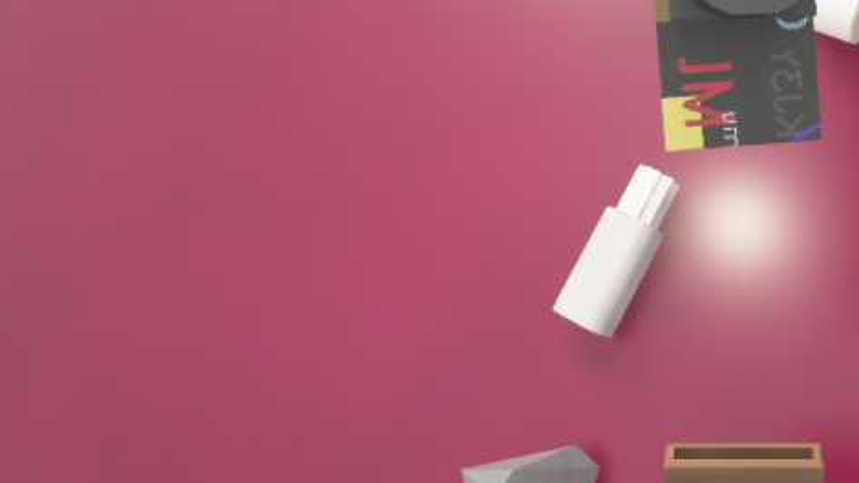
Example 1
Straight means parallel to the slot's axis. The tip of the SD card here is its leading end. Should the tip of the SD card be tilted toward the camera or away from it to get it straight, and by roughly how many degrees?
Away from the camera, 15°
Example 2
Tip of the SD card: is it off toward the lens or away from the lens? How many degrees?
Toward the lens, 15°
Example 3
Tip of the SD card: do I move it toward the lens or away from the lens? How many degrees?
Away from the lens, 15°
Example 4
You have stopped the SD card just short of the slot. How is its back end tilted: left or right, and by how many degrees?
Left, 4°
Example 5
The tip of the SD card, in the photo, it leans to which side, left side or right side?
right
